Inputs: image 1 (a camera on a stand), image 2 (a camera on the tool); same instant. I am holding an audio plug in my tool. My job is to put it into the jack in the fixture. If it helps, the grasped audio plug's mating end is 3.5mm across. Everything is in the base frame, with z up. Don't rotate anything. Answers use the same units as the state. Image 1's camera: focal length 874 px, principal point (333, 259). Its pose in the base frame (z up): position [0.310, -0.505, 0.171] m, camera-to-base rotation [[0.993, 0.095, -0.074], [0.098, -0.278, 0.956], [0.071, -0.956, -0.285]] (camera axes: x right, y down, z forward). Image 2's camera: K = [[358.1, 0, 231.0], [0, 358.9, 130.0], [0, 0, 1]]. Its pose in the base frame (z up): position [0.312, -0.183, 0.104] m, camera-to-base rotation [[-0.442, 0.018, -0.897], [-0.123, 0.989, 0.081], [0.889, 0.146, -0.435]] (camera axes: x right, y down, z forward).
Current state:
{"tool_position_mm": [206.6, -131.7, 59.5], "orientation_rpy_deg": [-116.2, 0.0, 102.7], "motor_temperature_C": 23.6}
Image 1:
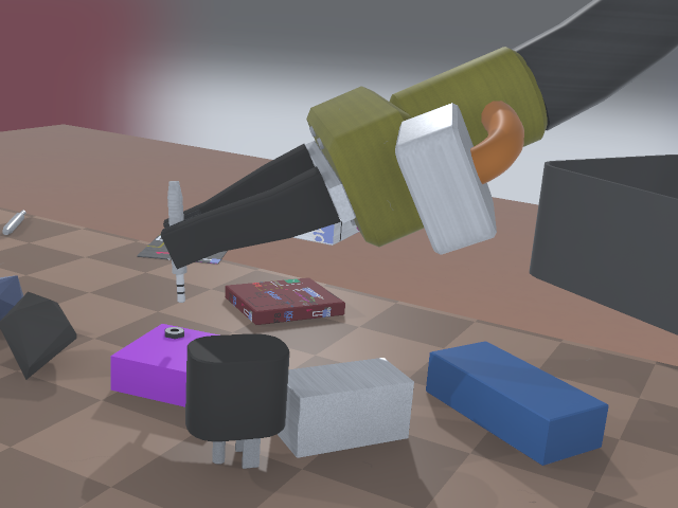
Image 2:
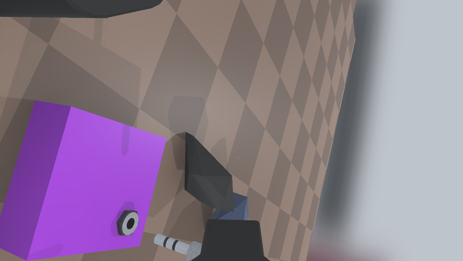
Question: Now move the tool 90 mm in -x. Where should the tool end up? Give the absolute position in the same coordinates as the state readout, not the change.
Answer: [116.6, -131.7, 59.5]
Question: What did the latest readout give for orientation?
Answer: [-116.2, 0.0, 102.7]
